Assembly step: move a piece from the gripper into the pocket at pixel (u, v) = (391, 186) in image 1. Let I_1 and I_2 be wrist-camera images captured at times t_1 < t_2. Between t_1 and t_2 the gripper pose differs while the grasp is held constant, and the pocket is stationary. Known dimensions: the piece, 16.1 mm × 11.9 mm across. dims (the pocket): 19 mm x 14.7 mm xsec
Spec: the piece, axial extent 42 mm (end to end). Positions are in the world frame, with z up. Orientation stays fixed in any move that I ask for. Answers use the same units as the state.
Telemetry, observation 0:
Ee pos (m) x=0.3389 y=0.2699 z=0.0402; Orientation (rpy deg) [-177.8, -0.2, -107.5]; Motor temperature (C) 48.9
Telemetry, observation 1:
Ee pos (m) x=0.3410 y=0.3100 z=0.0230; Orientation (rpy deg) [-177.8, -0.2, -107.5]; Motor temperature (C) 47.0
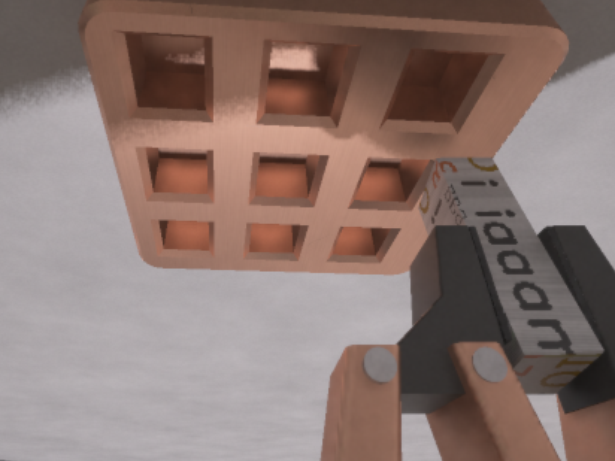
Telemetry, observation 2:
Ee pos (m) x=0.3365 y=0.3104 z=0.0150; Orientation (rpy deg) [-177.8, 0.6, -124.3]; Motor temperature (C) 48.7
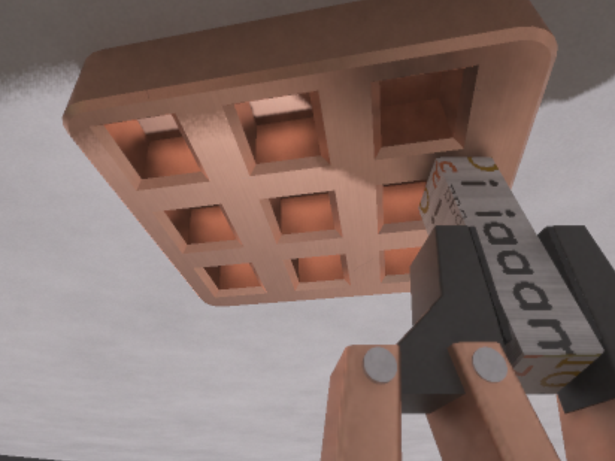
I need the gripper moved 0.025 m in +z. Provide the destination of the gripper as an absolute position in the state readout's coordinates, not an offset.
x=0.3365 y=0.3104 z=0.0400
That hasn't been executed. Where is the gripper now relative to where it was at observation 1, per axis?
x=-0.0045 y=0.0004 z=-0.0080
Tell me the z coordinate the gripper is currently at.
0.0150 m
